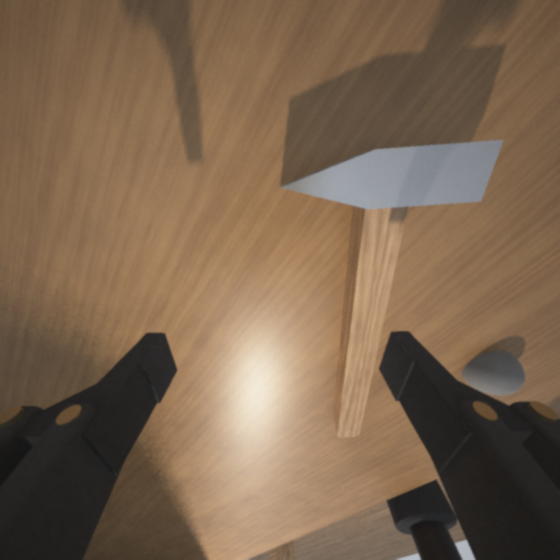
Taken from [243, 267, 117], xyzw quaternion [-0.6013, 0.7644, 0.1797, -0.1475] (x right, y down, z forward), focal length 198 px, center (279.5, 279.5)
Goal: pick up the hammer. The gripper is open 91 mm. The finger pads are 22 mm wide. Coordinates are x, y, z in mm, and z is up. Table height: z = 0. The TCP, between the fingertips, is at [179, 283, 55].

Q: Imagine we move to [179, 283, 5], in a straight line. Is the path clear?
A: No

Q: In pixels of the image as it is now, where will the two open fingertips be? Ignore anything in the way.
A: [208, 292] and [347, 292]
